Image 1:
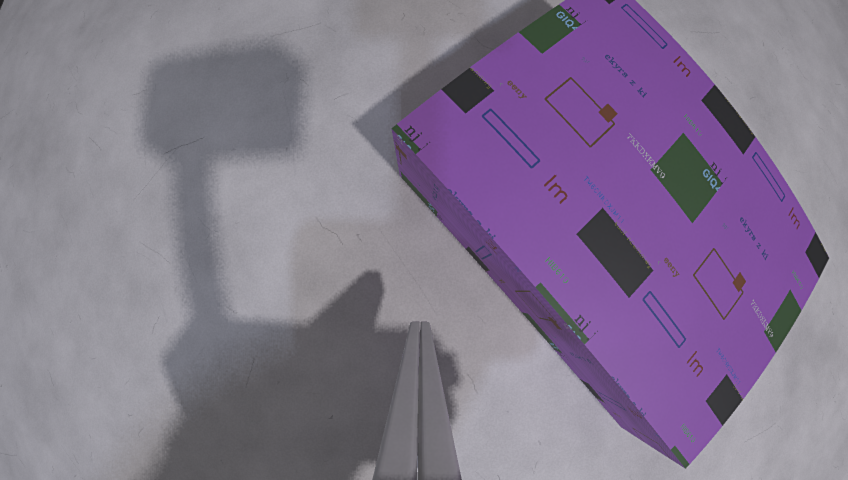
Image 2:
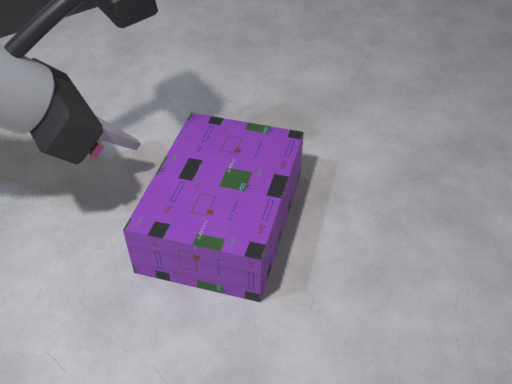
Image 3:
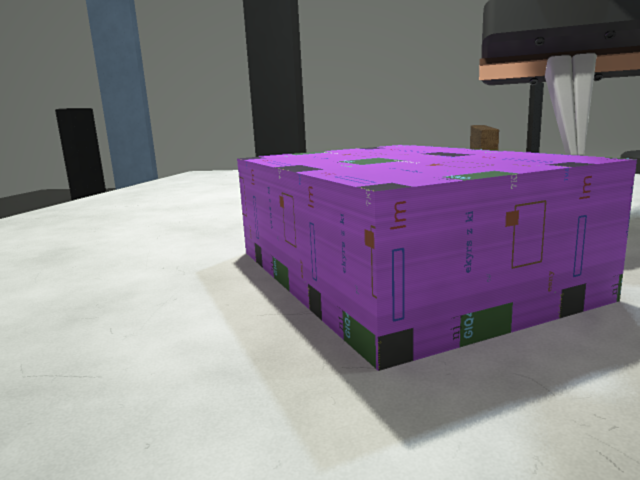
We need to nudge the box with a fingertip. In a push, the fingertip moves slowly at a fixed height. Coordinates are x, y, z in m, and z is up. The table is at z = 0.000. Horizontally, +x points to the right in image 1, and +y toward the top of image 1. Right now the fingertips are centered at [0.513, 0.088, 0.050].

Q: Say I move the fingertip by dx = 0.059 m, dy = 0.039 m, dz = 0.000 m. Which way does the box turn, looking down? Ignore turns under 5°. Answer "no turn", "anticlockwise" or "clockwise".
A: clockwise

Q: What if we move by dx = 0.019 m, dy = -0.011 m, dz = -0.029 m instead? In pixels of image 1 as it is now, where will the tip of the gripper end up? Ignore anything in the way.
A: [469, 349]

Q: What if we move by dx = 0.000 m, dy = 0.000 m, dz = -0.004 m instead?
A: [419, 327]

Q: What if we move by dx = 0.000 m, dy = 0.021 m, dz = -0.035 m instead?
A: [420, 265]

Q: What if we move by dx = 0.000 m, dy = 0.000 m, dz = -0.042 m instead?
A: [420, 319]

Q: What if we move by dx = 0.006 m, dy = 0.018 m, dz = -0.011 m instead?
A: [437, 273]
